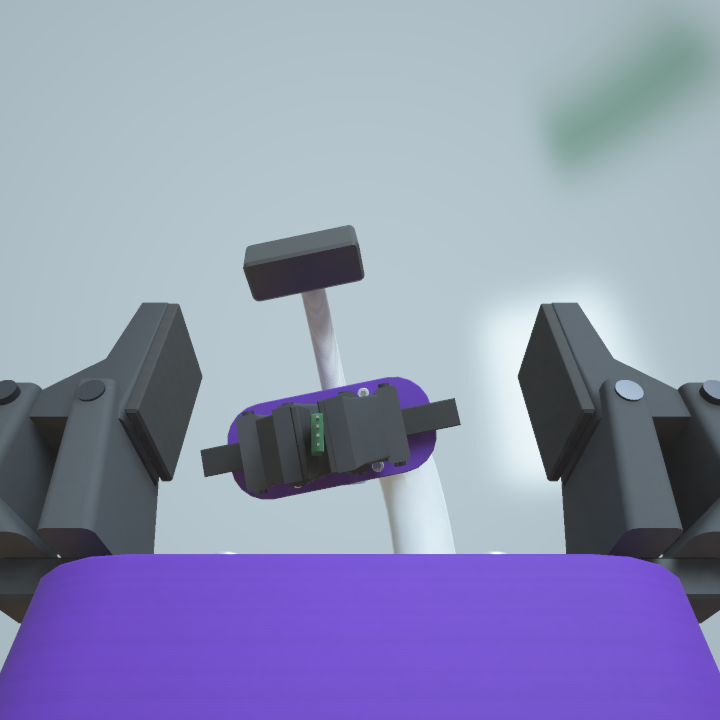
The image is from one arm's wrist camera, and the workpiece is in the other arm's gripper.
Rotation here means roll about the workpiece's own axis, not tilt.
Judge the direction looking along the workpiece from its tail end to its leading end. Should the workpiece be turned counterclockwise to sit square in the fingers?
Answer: No
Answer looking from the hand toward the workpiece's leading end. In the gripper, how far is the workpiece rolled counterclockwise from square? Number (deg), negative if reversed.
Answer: +9
